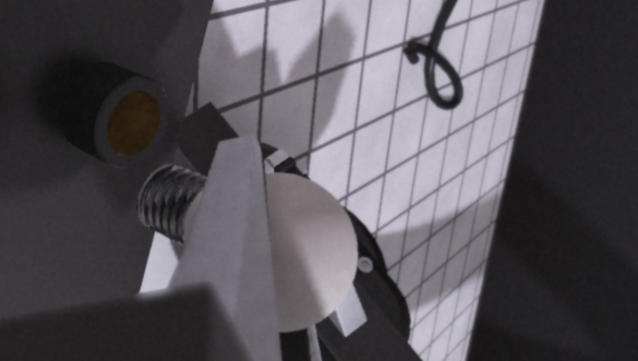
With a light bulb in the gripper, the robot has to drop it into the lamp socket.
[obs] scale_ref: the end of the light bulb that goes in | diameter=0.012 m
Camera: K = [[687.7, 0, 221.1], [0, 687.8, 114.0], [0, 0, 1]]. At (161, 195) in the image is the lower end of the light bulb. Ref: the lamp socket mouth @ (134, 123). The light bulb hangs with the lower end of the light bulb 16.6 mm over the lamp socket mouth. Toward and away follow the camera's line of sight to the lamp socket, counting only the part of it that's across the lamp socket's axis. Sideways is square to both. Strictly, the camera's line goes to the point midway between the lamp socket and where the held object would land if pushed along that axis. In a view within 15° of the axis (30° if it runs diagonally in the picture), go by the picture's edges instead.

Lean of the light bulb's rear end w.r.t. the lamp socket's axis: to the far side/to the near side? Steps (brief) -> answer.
Leading end at (161, 195)
30 mm back along its center line: (300, 261)
If it were straight, that would be at (301, 271)
The difference has a component of 4.7 px to the near side
At about 3.32 px/mm, that's 4.7 / 3.32 = 1.4 mm
Its rear end leans asin(1.4 / 30) = 3° that way, so its leading end points to the far side
Final answer: Near side
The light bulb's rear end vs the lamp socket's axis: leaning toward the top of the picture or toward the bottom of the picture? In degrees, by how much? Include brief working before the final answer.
Leading end at (161, 195)
30 mm back along its center line: (300, 261)
If it were straight, that would be at (301, 271)
The difference has a component of 9.0 px toward the top of the picture
At about 7.07 px/mm, that's 9.0 / 7.07 = 1.3 mm
Its rear end leans asin(1.3 / 30) = 2° that way, so its leading end points toward the bottom of the picture
Final answer: Up, 2 deg
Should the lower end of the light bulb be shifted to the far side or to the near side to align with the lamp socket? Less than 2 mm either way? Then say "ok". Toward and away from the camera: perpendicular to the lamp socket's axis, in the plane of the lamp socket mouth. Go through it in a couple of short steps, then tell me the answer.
Leading end at (161, 195), lamp socket at (134, 123)
Gap along the axis ≈ 16.6 mm
Pushed straight in, it lands at (101, 162)
Its miss has a component of 11.4 px to the near side
Scale that way ≈ 3.81 px/mm
Offset = 11.4 / 3.81 = 3.0 mm
Final answer: Far side
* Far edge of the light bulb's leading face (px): (181, 204)
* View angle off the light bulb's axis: 47 deg
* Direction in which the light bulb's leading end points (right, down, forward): [-0.72, -0.23, 0.66]
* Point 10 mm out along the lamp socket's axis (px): (170, 140)
